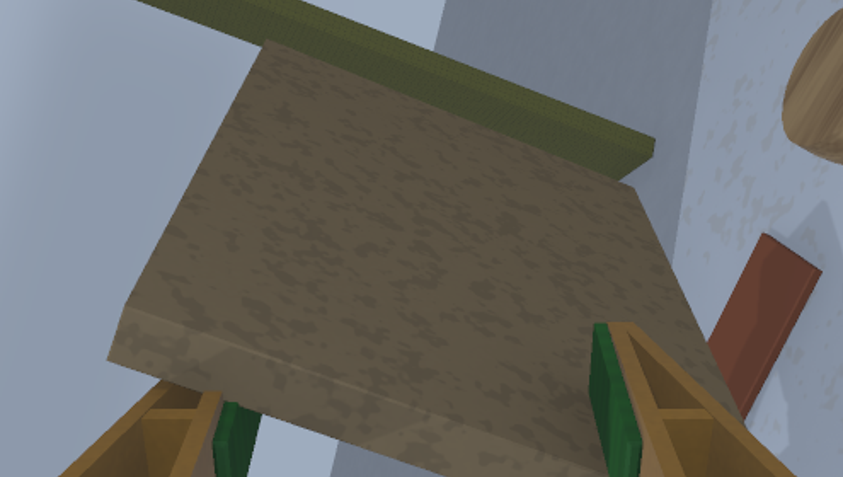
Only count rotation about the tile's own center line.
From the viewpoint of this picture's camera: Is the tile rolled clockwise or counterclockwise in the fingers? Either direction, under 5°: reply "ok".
Clockwise
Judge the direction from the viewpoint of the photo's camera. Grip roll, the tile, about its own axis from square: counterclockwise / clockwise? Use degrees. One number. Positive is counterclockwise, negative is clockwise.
-23
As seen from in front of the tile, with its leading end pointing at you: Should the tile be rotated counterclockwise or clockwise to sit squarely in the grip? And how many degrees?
23° clockwise
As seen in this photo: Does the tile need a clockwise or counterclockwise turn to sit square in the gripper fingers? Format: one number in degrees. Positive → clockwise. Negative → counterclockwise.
-23
